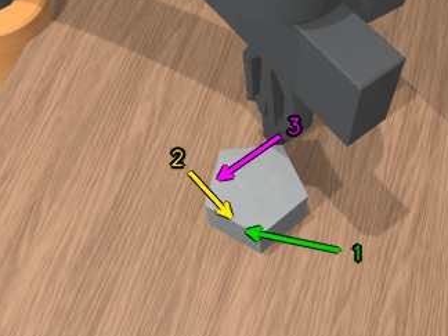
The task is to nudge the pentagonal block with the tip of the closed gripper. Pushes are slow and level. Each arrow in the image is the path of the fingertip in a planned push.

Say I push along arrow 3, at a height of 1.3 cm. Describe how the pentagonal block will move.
It slides, and turns counterclockwise by about 25° (seen from above).
